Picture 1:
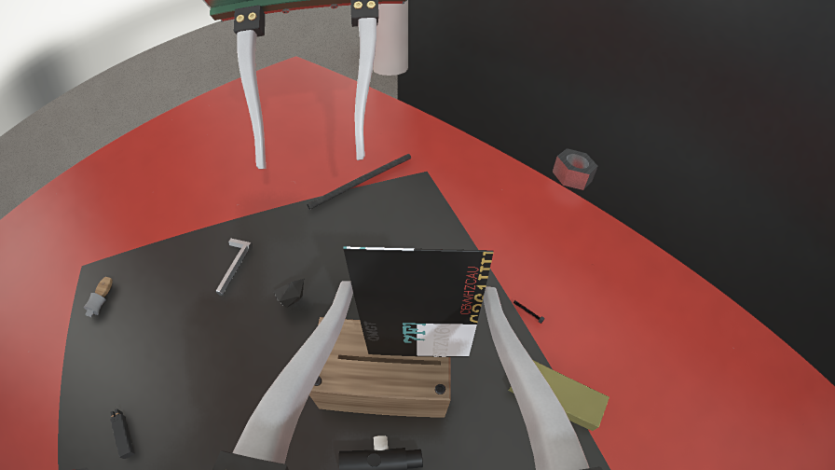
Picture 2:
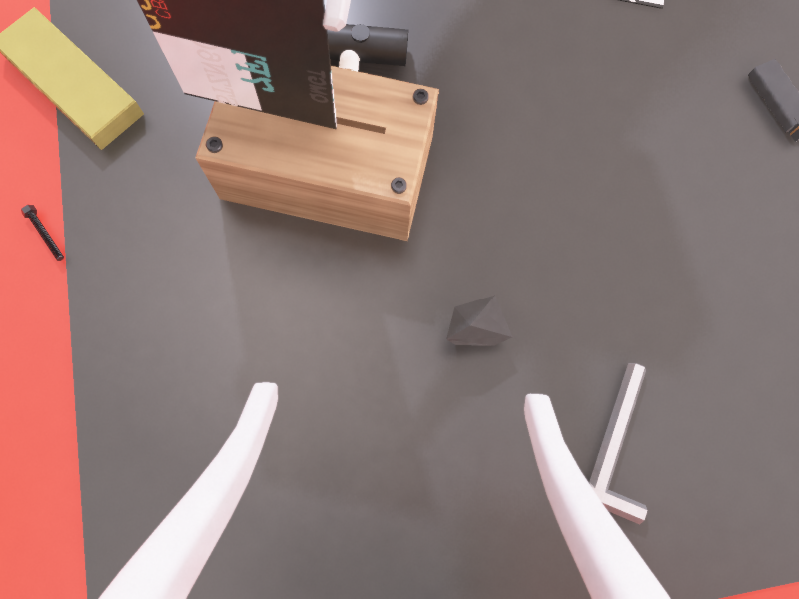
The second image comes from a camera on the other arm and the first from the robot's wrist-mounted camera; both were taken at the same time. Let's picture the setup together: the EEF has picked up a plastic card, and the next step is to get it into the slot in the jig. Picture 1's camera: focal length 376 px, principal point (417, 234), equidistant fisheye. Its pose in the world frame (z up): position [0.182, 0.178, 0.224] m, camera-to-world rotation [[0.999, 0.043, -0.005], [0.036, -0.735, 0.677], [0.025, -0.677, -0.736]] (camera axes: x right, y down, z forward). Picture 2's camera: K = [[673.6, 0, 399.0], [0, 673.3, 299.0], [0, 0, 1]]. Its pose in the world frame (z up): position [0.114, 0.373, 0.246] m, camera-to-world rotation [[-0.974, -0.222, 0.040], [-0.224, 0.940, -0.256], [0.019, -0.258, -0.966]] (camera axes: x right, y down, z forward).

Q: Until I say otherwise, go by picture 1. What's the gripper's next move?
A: Shift the plastic card 15.9 mm left and 2.2 mm toward the camera. Then slide it straight in.
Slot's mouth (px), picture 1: (388, 360)
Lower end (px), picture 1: (418, 355)
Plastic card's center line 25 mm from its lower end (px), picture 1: (418, 333)
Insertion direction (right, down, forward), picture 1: [-0.03, 0.68, 0.74]
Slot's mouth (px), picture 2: (307, 113)
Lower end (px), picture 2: (260, 110)
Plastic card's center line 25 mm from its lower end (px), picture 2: (247, 70)
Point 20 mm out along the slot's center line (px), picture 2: (300, 80)
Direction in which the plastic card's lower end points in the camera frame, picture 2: [-0.04, 0.23, 0.97]
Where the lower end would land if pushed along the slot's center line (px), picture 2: (261, 112)
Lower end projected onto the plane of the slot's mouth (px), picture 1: (418, 356)
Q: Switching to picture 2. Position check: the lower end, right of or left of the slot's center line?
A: Left
